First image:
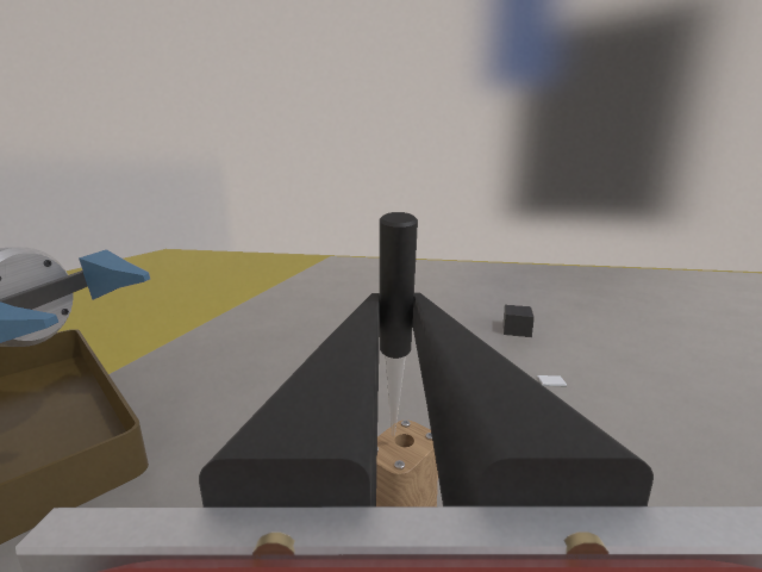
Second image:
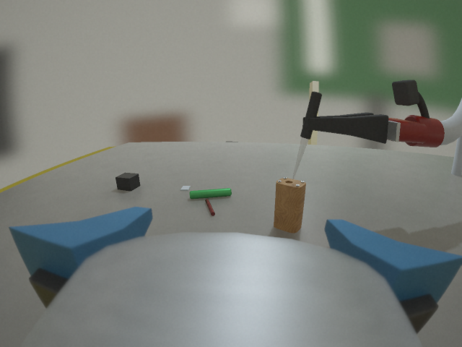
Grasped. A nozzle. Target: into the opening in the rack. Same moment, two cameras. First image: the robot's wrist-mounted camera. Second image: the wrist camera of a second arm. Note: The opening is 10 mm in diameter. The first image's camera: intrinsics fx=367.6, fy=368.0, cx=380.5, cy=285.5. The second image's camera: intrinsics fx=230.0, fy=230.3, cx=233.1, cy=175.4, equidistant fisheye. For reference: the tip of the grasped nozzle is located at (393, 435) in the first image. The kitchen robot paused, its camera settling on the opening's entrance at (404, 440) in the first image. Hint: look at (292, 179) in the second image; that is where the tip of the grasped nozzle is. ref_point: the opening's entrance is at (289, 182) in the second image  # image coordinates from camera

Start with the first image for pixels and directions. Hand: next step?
Tilt the nozzle's upper end 14 degrees away from the viewer, pivoting on its tip. Shift the nozzle 6 mm to the right and 3 mm away from the viewer. Then guide it straight in.
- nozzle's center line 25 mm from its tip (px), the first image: (394, 399)
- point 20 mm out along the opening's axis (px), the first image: (404, 406)
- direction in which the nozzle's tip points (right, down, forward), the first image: [0.00, 0.87, 0.50]
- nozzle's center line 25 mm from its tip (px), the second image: (298, 160)
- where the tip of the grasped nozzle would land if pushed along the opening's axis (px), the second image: (292, 183)
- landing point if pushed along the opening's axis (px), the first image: (393, 444)

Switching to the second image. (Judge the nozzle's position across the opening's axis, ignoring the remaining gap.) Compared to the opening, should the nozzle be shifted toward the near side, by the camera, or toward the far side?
Toward the far side, 5 mm.
